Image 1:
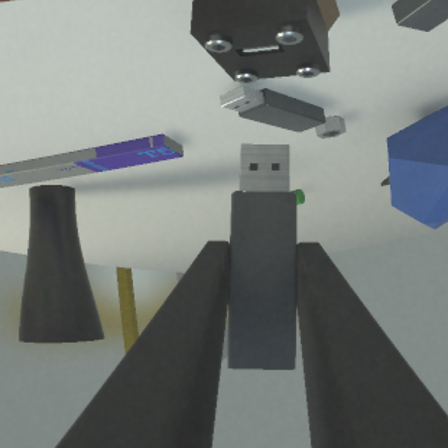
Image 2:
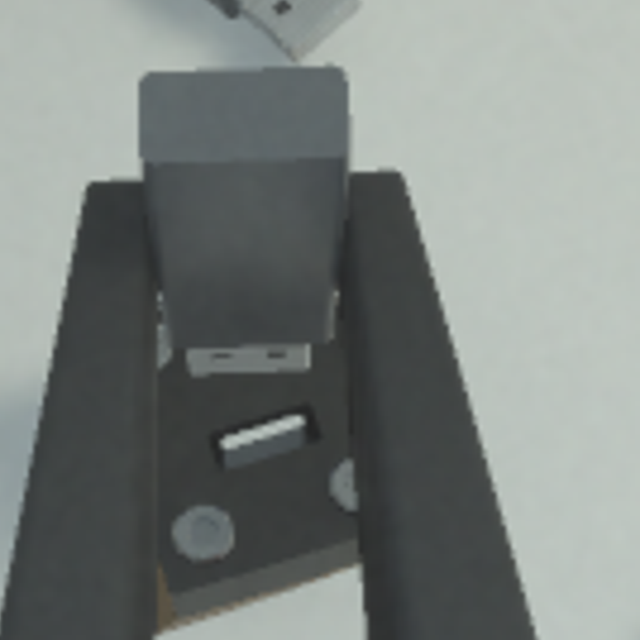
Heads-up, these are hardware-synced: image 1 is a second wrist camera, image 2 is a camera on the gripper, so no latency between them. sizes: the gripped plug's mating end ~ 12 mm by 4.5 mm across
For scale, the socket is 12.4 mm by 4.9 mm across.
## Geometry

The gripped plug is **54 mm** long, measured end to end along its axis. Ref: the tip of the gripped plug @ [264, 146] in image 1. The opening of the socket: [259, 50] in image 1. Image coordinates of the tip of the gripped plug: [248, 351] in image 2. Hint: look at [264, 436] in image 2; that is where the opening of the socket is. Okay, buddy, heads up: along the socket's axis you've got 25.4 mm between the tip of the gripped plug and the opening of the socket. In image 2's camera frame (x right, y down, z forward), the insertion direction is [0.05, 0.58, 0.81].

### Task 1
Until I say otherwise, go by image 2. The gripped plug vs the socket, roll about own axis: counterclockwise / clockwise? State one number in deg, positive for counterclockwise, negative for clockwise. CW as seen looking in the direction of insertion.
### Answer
-16

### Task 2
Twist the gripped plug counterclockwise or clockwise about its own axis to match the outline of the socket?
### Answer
counterclockwise

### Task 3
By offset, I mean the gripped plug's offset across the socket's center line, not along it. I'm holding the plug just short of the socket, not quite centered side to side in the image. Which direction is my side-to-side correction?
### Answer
Rightward.

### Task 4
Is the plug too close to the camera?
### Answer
No.

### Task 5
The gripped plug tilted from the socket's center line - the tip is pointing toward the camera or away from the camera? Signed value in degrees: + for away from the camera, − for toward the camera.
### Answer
2

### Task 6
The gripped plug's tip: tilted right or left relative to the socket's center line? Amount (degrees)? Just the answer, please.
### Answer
left, 1 degree

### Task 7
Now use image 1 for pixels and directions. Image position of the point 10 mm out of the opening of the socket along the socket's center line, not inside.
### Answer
[259, 86]

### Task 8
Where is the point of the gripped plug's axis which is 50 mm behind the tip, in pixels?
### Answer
[261, 351]

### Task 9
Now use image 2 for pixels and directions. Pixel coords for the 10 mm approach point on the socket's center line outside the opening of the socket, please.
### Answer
[264, 409]

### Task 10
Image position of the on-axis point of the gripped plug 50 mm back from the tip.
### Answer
[244, 136]

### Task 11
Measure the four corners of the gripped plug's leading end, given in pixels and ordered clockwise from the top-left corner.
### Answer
[188, 332], [307, 328], [309, 370], [188, 375]

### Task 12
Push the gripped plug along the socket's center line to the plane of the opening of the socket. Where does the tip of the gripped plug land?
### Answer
[252, 429]

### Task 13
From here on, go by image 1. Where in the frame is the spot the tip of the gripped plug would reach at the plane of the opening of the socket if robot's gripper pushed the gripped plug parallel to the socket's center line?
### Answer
[265, 52]
